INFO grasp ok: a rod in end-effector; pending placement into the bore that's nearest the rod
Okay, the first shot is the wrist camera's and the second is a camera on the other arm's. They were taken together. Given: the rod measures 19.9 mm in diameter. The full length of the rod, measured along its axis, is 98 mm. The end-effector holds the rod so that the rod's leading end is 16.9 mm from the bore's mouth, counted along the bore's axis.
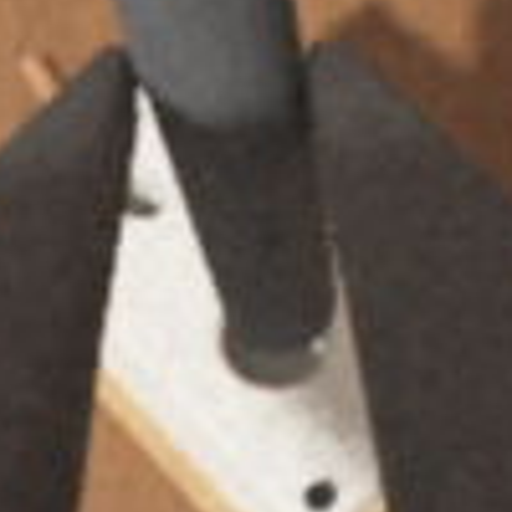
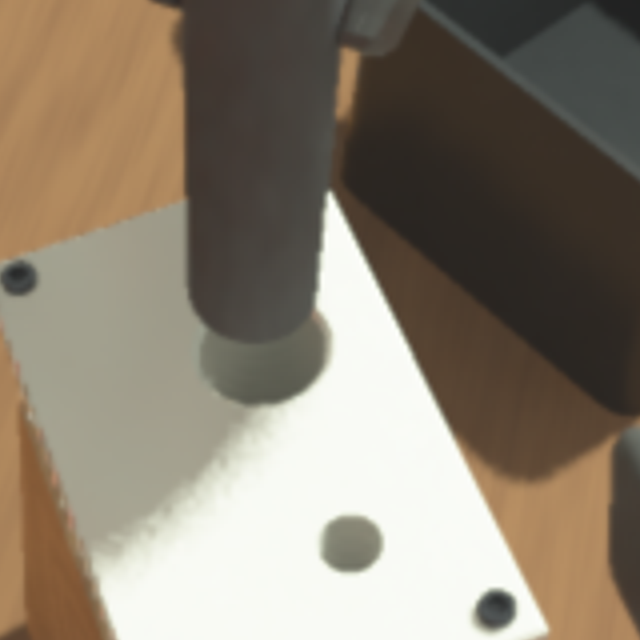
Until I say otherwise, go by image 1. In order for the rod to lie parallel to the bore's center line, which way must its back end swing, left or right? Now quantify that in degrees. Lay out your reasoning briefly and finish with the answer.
Leading end at (279, 300)
50 mm back along its center line: (241, 148)
If it were straight, that would be at (290, 161)
The difference has a component of 50.6 px left
At about 7.55 px/mm, that's 50.6 / 7.55 = 6.7 mm
Its back end leans asin(6.7 / 50) = 8° that way, so its leading end points right
Answer: right, 8°
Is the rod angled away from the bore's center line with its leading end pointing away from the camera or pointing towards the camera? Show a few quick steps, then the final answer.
If it were straight, the rod would be seen about 22° from end-on
It's seen about 25° from end-on
Its back end leans 25 - 22 = 3° away from the camera, so its leading end points towards the camera
Answer: towards
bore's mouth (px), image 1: (275, 334)
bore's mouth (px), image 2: (262, 347)
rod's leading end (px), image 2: (253, 285)
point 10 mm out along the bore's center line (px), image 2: (257, 311)
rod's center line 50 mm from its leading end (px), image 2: (260, 91)
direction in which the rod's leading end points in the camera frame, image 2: [-0.05, 0.47, 0.88]
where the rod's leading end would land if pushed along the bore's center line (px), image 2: (262, 347)
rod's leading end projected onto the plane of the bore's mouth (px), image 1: (276, 334)
